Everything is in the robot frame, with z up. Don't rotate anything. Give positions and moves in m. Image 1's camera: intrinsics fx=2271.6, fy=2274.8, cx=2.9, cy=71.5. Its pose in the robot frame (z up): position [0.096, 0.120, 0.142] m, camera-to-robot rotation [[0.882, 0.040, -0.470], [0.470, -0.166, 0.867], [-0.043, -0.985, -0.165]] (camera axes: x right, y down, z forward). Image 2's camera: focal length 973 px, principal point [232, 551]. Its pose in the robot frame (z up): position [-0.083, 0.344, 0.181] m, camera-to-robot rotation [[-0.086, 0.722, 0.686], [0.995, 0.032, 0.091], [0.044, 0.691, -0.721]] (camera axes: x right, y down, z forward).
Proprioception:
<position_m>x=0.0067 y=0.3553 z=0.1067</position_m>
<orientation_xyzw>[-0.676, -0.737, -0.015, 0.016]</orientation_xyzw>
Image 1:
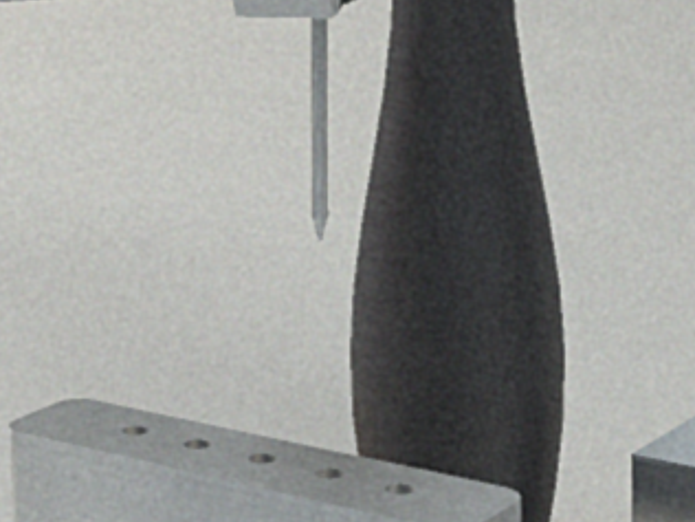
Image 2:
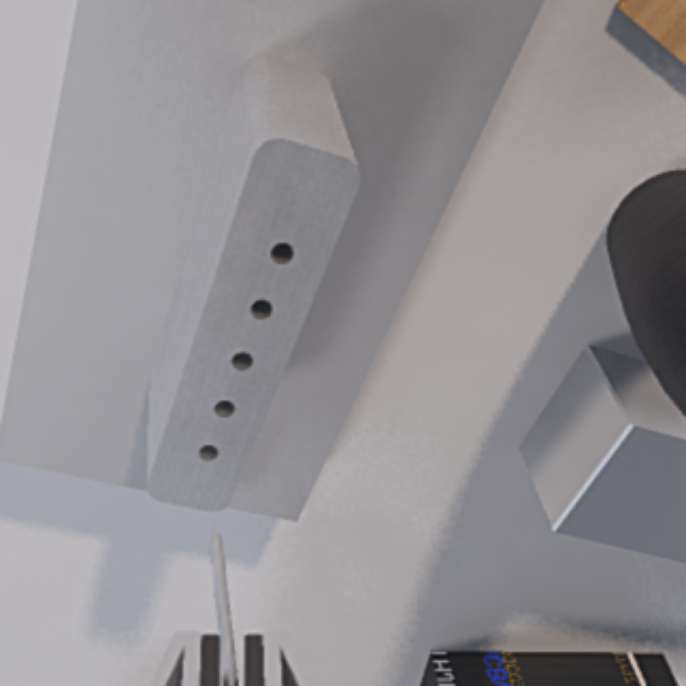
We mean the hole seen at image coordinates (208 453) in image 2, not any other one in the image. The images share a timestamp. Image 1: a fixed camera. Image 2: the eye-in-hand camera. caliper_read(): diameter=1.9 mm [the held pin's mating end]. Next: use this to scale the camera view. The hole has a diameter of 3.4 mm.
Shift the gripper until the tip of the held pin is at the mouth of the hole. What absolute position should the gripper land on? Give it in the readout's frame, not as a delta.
x=0.0155 y=0.3558 z=0.0787

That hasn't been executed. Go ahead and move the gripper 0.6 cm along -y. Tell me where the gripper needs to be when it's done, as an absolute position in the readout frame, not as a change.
x=0.0067 y=0.3493 z=0.1067

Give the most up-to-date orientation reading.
[-0.676, -0.737, -0.015, 0.016]
